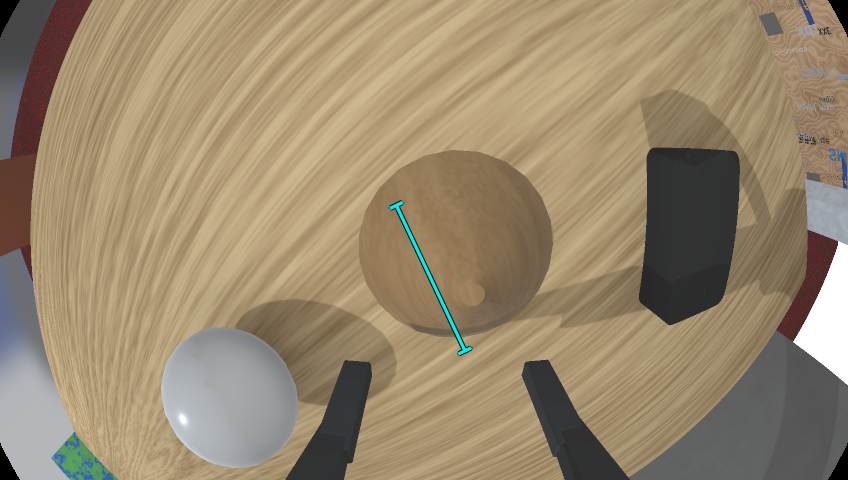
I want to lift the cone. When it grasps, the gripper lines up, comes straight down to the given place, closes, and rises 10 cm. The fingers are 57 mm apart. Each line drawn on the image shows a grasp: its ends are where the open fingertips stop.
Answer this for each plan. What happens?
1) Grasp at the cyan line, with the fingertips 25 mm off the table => It slips out of the fingers as they lift.
